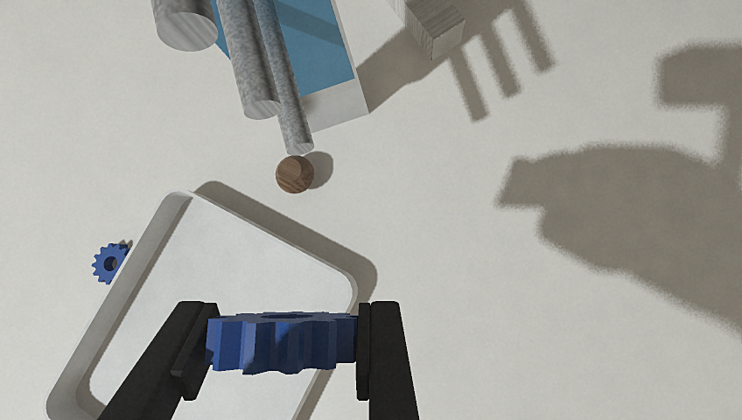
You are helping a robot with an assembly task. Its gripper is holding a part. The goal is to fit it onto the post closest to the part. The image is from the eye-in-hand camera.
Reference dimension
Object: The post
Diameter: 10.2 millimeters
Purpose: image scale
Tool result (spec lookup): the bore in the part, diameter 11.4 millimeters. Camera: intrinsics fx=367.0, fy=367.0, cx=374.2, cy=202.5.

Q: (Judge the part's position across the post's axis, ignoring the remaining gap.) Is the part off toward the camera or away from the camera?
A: toward the camera
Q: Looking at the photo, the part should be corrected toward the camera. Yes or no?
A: No
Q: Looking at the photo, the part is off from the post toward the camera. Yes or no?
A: Yes
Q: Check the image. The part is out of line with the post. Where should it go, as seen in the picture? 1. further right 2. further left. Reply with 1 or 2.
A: 1
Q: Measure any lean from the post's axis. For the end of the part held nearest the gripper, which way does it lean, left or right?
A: left
